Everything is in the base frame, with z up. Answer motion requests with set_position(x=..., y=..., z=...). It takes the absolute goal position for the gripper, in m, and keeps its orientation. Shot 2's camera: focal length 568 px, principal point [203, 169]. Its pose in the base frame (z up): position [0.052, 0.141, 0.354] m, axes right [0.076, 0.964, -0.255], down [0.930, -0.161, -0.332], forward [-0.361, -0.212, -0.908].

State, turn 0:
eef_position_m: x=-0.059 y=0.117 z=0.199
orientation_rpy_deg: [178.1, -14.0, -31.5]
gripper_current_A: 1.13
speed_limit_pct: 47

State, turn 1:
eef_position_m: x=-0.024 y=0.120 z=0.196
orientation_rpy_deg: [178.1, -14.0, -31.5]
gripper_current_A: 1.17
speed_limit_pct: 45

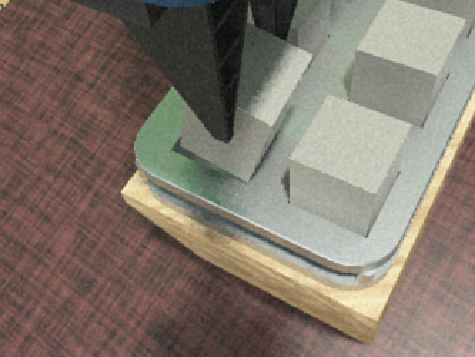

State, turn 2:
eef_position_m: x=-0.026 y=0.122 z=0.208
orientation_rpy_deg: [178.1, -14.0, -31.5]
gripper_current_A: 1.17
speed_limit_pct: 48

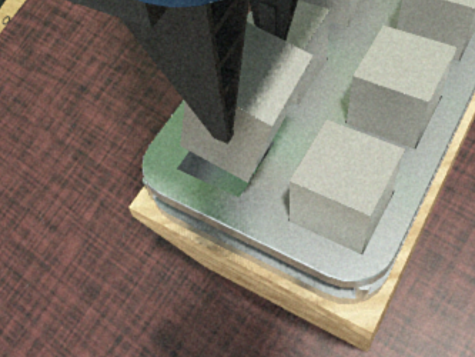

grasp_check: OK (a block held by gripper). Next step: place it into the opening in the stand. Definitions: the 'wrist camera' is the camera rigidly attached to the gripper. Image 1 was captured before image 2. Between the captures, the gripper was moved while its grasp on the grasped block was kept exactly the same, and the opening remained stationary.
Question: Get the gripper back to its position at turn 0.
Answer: set_position(x=-0.059, y=0.117, z=0.199)
